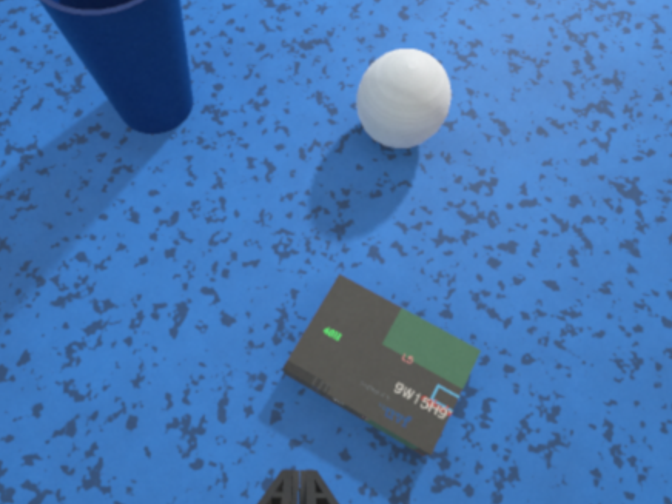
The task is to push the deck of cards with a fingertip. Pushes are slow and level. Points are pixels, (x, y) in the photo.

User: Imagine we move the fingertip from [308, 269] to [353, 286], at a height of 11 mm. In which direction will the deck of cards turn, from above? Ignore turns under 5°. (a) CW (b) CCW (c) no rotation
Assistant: a
